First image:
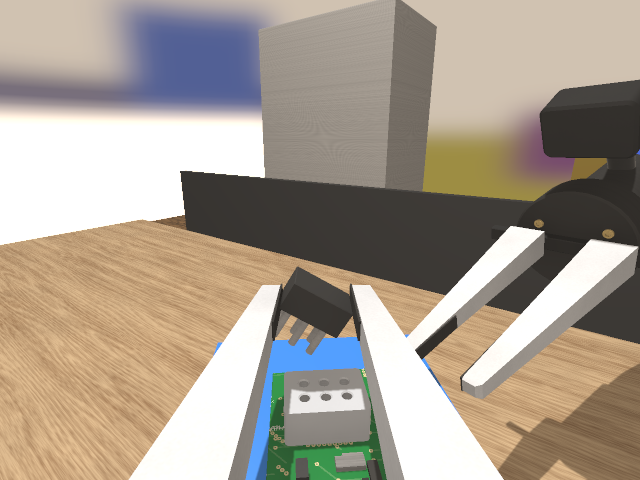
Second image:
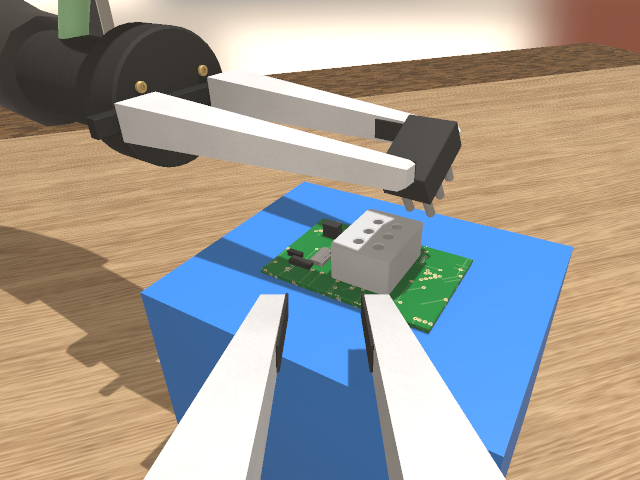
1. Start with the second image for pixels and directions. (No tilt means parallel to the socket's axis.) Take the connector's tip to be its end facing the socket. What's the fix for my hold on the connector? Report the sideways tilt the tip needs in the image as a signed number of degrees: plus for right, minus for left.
-14.3°
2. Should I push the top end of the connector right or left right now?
Right
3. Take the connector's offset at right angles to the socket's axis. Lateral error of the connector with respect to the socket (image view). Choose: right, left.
Right
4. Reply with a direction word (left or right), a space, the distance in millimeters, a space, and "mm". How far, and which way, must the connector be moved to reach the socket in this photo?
left 18 mm
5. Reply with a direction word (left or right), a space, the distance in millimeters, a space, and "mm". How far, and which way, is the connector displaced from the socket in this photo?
right 18 mm
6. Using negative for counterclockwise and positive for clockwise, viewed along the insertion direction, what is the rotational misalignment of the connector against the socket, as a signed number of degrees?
+4.5°
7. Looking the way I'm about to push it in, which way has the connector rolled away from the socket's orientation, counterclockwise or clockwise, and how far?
Clockwise, 4.5°.
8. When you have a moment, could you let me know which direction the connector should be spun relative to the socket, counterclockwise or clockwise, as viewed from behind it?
Counterclockwise
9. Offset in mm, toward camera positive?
-6 mm
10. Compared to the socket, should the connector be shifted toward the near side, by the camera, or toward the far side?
Toward the near side, 6 mm.
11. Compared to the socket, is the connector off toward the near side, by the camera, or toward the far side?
Toward the far side, 6 mm.
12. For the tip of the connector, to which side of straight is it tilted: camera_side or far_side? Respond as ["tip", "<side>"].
["tip", "far_side"]
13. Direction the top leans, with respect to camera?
Toward the camera.
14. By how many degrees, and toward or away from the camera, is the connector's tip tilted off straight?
27.3 degrees, away from the camera.
